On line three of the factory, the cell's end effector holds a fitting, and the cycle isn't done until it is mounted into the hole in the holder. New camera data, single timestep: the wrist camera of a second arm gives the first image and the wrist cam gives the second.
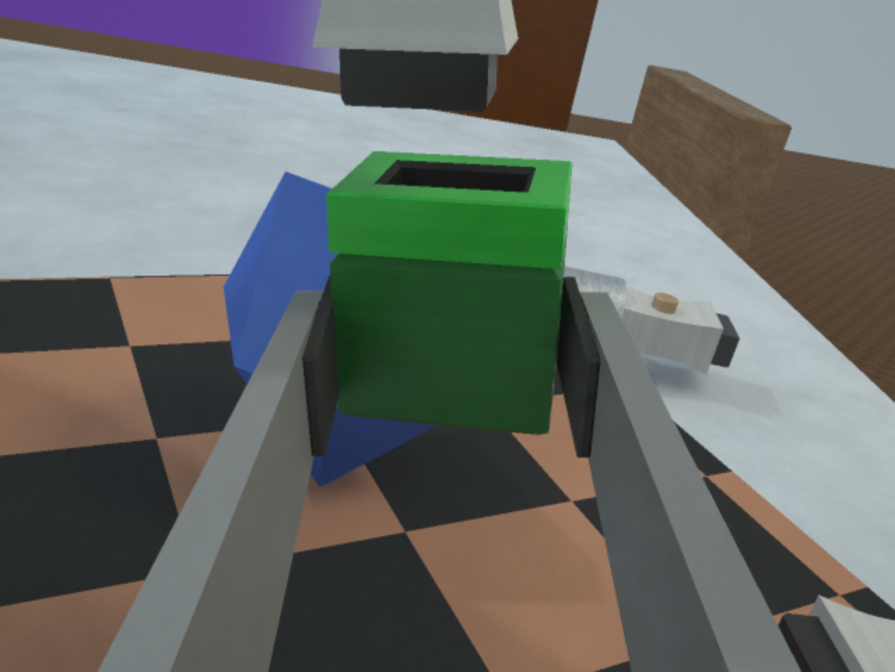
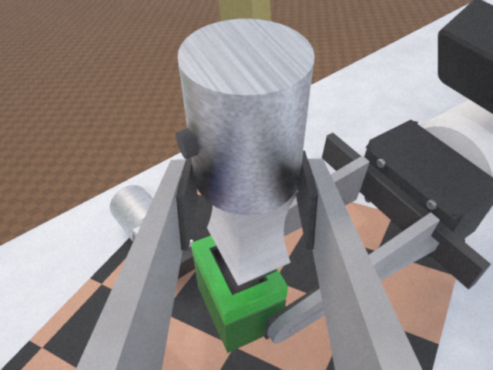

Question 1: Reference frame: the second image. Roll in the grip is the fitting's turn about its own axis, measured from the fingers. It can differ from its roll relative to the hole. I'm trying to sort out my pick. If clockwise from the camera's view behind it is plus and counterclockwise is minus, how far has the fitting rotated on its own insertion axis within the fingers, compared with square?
-26°
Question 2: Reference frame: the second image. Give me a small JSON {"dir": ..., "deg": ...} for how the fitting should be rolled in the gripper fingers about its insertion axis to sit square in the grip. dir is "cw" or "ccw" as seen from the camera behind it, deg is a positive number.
{"dir": "cw", "deg": 26}
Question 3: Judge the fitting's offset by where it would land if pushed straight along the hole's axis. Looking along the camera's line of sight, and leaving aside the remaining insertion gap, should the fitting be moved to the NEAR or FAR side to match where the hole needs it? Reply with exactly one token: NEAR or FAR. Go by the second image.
FAR
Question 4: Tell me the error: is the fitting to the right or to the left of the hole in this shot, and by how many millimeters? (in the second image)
To the right, 3.8 millimeters
